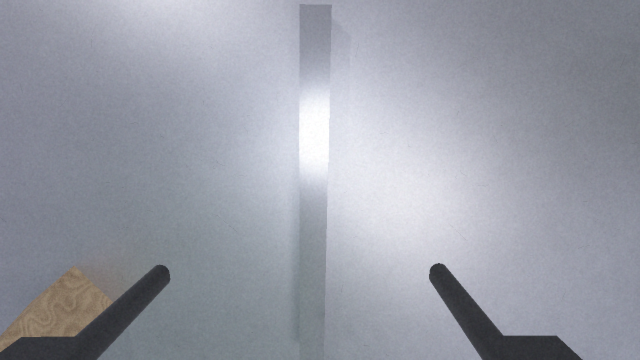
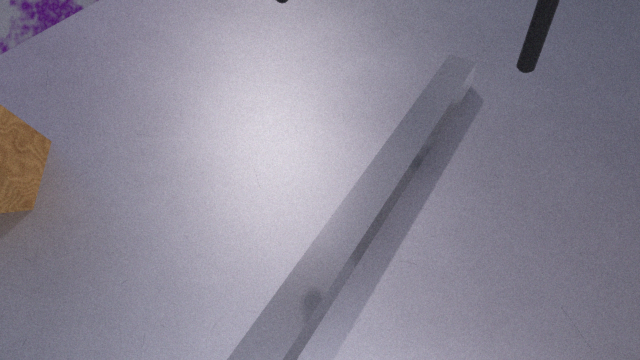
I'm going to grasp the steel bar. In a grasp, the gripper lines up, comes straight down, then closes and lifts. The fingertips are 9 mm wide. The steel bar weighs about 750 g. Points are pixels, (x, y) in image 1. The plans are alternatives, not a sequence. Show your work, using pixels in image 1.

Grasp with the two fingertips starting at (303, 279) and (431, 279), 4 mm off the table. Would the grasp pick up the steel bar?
Way in: a finger hits the steel bar at (299, 293).
Answer: No

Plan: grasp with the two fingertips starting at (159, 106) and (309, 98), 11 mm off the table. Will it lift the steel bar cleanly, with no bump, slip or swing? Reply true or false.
Way in: a finger hits the steel bar at (313, 101).
Answer: false

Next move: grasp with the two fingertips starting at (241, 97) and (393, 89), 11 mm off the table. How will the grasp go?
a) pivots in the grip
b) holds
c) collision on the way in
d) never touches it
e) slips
Way in: clear.
The fingers overlap it by 8 mm from their tips.
Width at the pads: 19 mm
Once gripped, the pads press on it head-on.
Weight: about 750 g
Center of mass: (313, 205), 79 mm horizontally from the middle of where it's gripped
That's more twist than the pads can resist.
Answer: a

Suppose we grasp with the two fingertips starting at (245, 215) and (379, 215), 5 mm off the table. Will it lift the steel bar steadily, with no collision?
Way in: clear.
The fingers overlap it by 14 mm from their tips.
Width at the pads: 19 mm
Once gripped, the pads press on it head-on.
Weight: about 750 g
Center of mass: (313, 205), 9 mm horizontally from the middle of where it's gripped
The pads can hold that.
Answer: Yes

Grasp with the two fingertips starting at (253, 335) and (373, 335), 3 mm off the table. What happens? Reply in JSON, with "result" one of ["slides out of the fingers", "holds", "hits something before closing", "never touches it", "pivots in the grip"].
Way in: clear.
The fingers overlap it by 16 mm from their tips.
Width at the pads: 18 mm
Once gripped, the pads press on it head-on.
Weight: about 750 g
Center of mass: (313, 205), 117 mm horizontally from the middle of where it's gripped
That's more twist than the pads can resist.
Answer: {"result": "pivots in the grip"}
